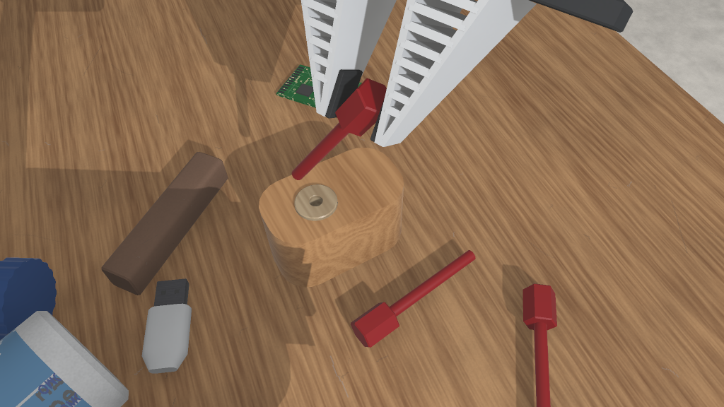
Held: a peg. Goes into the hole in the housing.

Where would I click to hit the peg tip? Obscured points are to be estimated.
(297, 174)
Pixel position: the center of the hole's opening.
(315, 200)
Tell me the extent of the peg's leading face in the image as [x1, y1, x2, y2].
[291, 168, 303, 180]
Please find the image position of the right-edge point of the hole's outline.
(322, 199)
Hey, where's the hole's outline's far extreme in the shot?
(314, 195)
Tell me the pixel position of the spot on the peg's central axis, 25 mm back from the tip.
(326, 145)
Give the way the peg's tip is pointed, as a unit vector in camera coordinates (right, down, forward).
[-0.49, 0.35, 0.80]
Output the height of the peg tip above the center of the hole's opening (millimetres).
9
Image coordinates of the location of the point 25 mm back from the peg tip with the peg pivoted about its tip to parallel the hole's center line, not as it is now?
(289, 127)
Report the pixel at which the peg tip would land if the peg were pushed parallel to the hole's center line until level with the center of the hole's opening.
(300, 188)
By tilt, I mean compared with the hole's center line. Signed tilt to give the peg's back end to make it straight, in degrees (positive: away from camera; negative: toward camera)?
+19°
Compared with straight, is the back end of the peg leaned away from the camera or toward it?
Toward the camera
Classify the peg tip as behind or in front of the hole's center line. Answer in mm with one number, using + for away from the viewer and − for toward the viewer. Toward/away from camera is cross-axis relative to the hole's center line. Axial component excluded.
7
